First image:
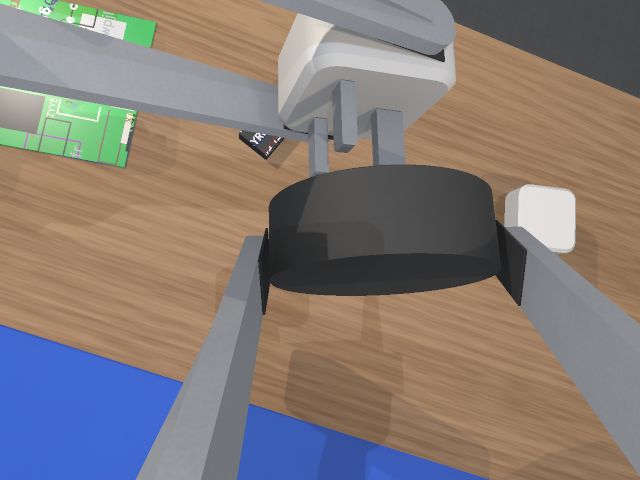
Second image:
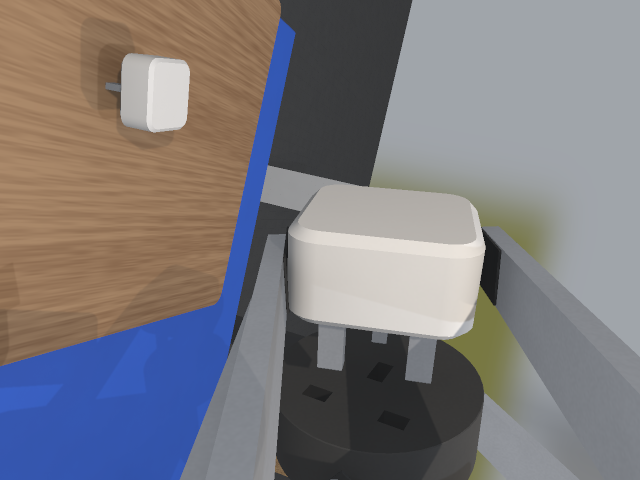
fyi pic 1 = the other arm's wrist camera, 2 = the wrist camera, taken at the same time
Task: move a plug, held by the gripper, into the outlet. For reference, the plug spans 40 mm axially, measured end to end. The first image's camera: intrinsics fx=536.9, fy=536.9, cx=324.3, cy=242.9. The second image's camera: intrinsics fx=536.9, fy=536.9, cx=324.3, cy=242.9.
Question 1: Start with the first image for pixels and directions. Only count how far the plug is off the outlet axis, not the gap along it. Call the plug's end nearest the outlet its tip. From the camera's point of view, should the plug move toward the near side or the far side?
Toward the far side.

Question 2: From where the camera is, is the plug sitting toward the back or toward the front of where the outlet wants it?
front

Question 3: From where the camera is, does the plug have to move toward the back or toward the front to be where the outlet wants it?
back

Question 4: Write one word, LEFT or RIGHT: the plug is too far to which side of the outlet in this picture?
RIGHT

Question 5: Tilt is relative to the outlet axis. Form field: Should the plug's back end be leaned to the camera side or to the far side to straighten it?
The back end should be leaned 2° to the far side.

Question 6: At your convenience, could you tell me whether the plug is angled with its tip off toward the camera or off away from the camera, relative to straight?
Away

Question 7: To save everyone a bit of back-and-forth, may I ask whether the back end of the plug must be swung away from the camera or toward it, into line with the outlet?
Away
